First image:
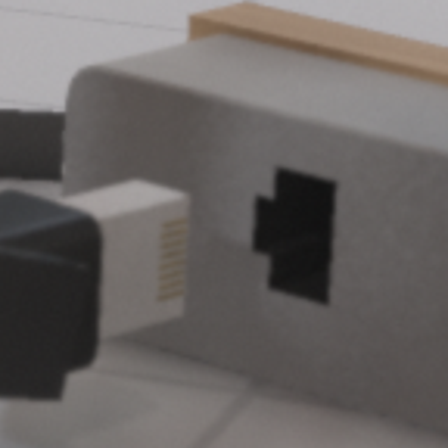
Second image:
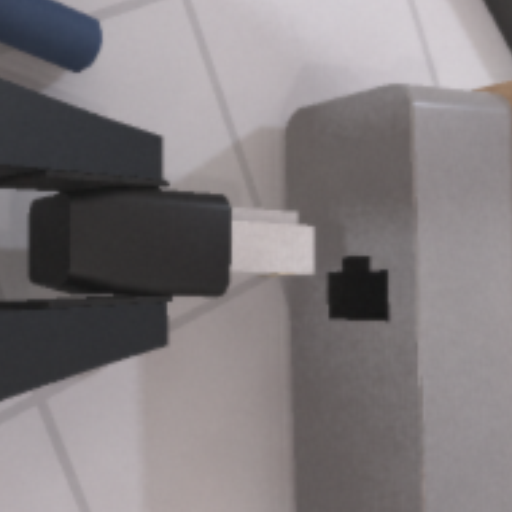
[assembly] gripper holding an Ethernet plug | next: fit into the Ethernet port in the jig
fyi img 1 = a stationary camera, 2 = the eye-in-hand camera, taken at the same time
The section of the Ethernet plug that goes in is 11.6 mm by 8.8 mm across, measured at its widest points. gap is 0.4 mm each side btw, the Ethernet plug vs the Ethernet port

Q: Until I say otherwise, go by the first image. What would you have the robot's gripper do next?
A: Swing the Ethernet plug's back end 3° to the near side, pivoting on its tip. Move the Ethernet plug 2.9 mm toward the bottom of the picture and 6.0 mm to the near side. Then push it straight in.
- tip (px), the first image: (161, 246)
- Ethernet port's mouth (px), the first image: (302, 235)
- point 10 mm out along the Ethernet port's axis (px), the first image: (237, 256)
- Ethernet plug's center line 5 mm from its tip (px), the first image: (125, 256)
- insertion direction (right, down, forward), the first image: [0.59, -0.16, 0.79]
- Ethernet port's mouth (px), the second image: (356, 295)
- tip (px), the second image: (287, 252)
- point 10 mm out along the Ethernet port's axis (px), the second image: (305, 297)
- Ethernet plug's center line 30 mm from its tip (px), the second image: (103, 242)
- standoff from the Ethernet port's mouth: 13.0 mm
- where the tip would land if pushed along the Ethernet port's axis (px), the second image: (355, 251)
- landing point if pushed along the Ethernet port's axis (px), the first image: (246, 221)

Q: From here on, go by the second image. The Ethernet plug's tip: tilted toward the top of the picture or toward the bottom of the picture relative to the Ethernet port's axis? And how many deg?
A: down, 3°

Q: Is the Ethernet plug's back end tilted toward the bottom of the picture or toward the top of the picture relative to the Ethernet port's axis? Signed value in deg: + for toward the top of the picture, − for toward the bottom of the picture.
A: 3
